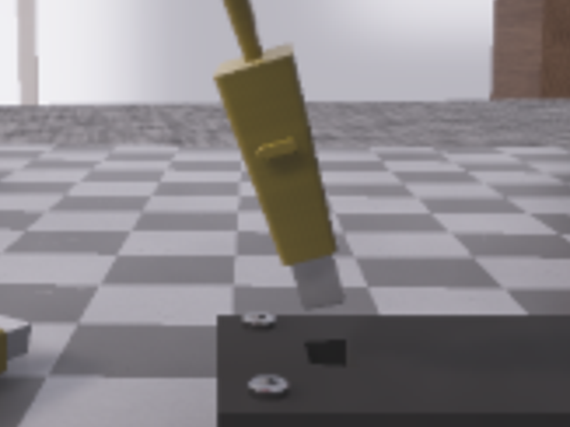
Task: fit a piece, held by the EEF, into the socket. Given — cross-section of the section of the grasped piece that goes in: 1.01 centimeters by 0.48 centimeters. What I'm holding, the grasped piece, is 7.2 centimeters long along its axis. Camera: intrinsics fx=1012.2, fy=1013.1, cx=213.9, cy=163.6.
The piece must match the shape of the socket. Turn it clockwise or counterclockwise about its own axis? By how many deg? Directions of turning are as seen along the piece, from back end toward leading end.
4 deg counterclockwise
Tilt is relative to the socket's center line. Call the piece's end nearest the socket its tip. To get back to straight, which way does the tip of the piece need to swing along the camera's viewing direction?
Toward the camera
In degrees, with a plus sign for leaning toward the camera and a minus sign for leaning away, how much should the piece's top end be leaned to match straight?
-4°
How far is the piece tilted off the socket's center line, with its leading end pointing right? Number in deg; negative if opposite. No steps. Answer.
16
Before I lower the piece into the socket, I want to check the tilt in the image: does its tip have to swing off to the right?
No
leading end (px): [322, 295]
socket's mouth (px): [329, 352]
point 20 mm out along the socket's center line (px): [332, 188]
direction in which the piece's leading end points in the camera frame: [0.28, 0.94, 0.16]
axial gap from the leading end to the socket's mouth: 8 mm
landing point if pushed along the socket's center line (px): [321, 358]
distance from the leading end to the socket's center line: 3 mm
